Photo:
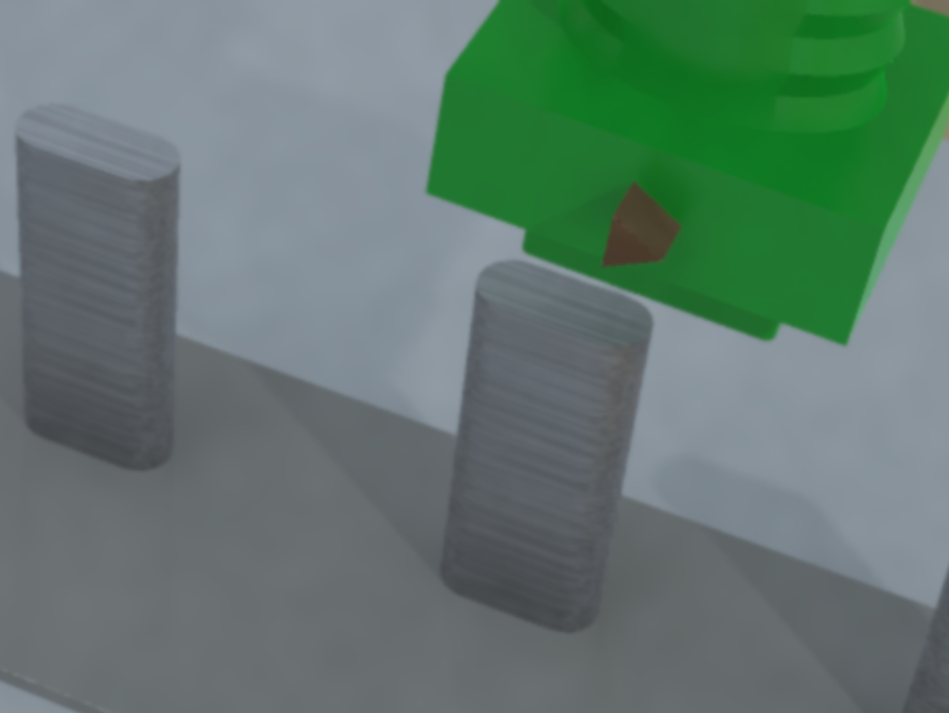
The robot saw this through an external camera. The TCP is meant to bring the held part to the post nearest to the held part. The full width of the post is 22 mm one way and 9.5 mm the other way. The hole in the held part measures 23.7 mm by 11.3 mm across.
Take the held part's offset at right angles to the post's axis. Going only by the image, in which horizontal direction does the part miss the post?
Rightward

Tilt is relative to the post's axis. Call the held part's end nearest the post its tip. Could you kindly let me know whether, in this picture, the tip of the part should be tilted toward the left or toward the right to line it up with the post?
The tip should be tilted toward the right.

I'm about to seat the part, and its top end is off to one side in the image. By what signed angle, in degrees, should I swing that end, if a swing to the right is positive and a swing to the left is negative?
-2.7°

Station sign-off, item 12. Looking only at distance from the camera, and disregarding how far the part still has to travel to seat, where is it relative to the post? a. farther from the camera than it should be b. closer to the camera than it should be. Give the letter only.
b

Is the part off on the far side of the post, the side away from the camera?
No

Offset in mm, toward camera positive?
3 mm
